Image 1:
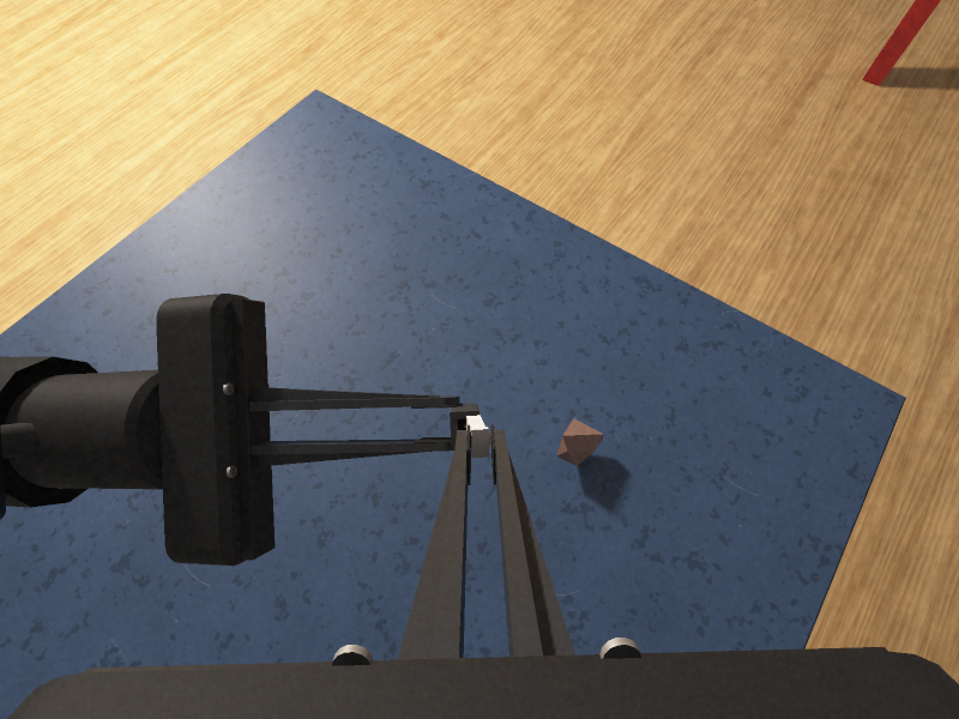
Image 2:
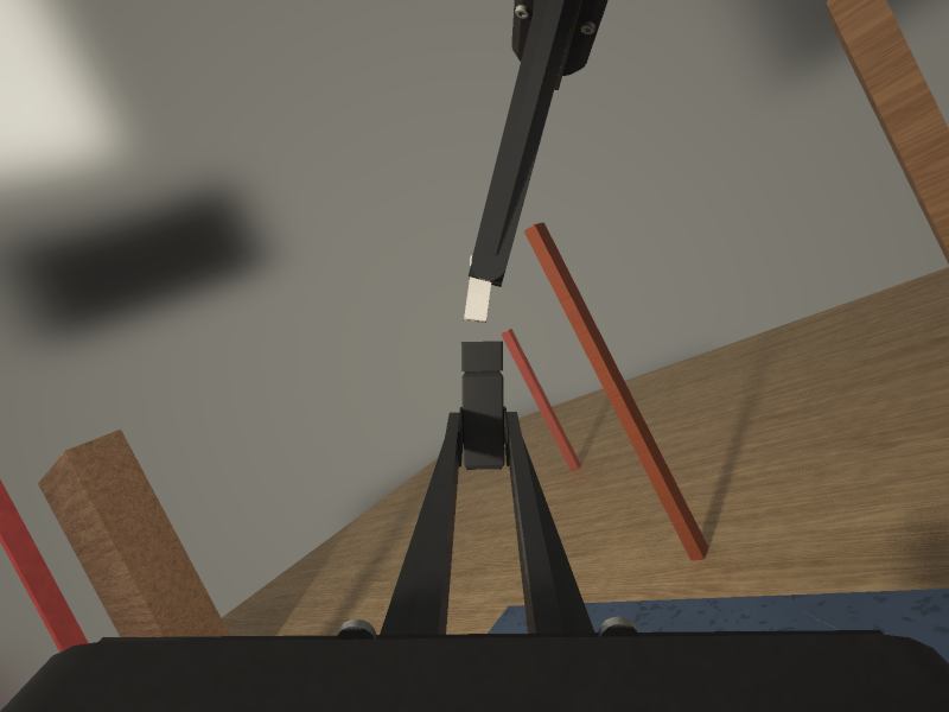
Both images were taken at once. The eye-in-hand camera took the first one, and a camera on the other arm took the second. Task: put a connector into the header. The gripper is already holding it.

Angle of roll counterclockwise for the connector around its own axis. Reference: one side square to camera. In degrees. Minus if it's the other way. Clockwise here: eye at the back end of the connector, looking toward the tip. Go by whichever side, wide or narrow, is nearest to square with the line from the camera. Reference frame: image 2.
-2
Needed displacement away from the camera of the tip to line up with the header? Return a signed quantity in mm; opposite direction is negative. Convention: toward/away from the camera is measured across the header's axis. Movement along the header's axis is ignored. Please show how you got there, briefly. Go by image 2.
Tip at (475,320), header at (481,341)
Gap along the axis ≈ 6.7 mm
Pushed straight in, it lands at (475,341)
Its miss has a component of 0.1 px away from the camera
Scale that way ≈ 0.04 px/mm
Offset = 0.1 / 0.04 = 2.5 mm
Answer: -2.5
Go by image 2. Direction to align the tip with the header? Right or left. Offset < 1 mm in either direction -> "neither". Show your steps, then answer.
Tip at (475,320), header at (481,341)
Gap along the axis ≈ 6.7 mm
Pushed straight in, it lands at (475,341)
Its miss has a component of 6.4 px left
Scale that way ≈ 3.15 px/mm
Offset = 6.4 / 3.15 = 2.0 mm
Answer: right
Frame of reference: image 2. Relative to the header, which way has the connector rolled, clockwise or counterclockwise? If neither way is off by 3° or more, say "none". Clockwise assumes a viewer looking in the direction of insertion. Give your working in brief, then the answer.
Across its tip, its midline runs from (464,319) to (486,322)
Matched to the header, that would run from (464,319) to (486,322)
So it's rolled about 0°
Answer: none
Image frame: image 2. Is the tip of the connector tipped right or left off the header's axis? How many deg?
left, 9°
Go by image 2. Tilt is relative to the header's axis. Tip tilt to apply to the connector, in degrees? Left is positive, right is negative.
-9°
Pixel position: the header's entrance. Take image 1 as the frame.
(465,430)
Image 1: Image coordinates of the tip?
(473,425)
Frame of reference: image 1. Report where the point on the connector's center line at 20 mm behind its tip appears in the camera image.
(480,443)
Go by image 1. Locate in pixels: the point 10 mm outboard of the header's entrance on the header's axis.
(465,433)
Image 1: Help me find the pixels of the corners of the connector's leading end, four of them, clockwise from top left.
(466,415), (480,415), (480,435), (467,436)
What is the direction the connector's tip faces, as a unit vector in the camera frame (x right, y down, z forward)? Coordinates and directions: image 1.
[-0.11, -0.14, 0.98]
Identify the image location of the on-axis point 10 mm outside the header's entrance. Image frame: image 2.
(481,309)
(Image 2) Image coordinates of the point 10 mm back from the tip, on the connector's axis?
(479,290)
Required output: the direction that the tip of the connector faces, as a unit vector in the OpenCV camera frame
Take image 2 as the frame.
[-0.14, 0.99, -0.06]
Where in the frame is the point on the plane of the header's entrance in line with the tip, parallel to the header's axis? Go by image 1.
(473,423)
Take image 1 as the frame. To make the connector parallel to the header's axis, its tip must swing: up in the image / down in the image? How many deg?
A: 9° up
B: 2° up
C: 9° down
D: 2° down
C
